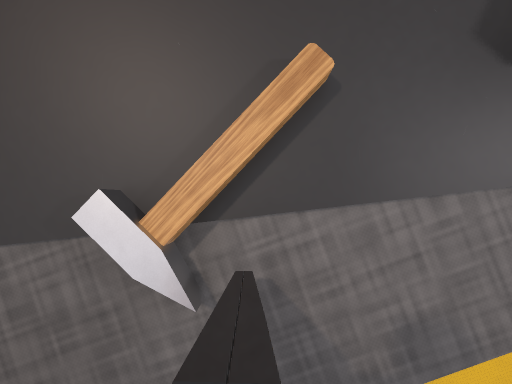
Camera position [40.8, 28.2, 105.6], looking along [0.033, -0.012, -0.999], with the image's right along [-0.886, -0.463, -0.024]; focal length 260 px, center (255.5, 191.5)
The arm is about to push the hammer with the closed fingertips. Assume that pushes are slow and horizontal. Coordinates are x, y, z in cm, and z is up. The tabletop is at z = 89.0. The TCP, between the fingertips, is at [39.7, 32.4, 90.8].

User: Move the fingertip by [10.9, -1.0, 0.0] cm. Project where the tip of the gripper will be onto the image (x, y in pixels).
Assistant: [85, 169]

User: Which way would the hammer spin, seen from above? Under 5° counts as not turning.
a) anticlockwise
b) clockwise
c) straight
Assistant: c

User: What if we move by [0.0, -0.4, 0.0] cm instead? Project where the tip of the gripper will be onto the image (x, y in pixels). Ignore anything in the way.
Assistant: [247, 268]

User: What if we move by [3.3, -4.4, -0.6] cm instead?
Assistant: [229, 178]

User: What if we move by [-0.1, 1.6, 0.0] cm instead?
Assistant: [232, 300]

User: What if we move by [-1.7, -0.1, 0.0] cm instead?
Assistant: [272, 287]
